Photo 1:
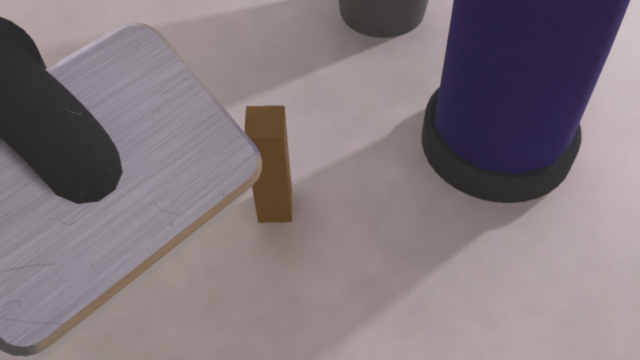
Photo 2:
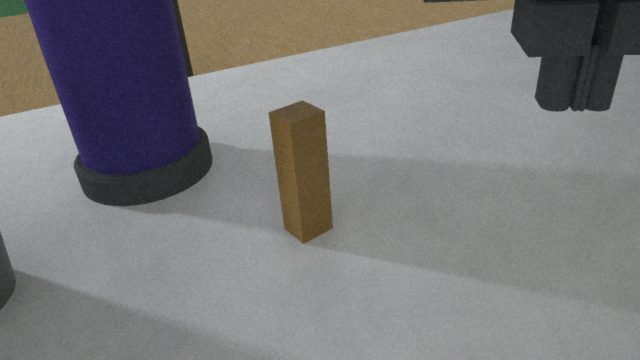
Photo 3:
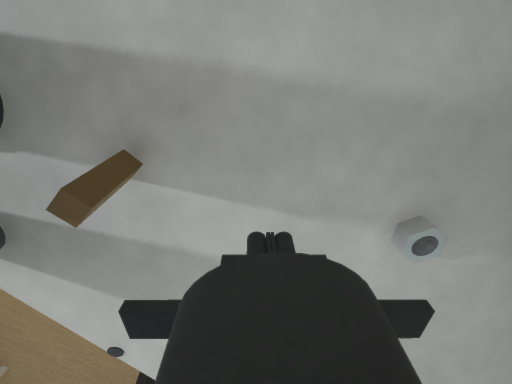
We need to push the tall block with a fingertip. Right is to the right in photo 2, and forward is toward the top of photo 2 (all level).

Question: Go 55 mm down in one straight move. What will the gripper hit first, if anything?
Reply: Nothing
